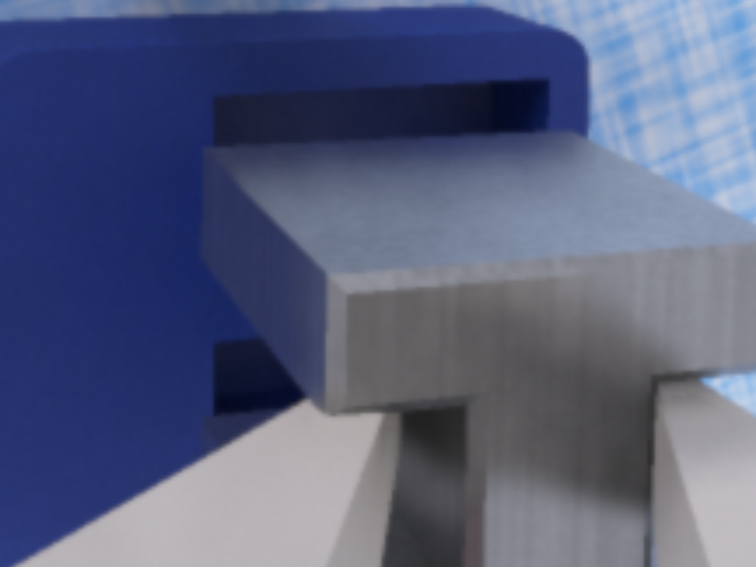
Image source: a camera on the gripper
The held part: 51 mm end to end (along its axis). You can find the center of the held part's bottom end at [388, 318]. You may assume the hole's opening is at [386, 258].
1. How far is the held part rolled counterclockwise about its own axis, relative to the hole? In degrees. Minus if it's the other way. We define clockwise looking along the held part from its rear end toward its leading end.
0
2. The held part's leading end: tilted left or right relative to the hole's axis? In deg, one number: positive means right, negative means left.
4
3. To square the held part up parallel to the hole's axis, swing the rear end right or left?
Right
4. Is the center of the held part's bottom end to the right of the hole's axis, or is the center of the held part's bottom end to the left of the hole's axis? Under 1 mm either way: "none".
Left
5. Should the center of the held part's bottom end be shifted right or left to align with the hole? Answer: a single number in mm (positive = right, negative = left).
6.4
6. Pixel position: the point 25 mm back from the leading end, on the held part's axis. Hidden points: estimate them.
[463, 393]
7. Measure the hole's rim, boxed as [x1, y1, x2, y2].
[212, 79, 548, 444]
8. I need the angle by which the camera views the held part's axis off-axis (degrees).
23
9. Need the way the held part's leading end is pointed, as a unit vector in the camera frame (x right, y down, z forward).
[-0.42, -0.13, 0.90]
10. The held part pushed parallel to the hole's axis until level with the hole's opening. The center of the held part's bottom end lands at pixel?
[331, 274]
